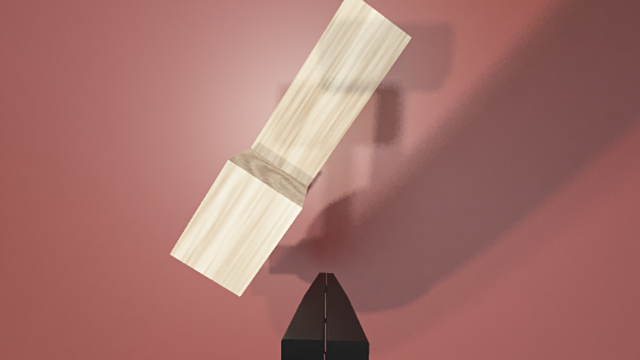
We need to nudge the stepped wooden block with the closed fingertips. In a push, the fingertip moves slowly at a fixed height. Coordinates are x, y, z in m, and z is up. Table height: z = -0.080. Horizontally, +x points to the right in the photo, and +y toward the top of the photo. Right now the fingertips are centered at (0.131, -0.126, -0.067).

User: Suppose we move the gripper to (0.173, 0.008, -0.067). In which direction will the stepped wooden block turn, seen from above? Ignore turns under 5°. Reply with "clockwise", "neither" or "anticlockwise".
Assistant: neither

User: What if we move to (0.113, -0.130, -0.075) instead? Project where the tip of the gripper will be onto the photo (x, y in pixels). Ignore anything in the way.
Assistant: (293, 279)
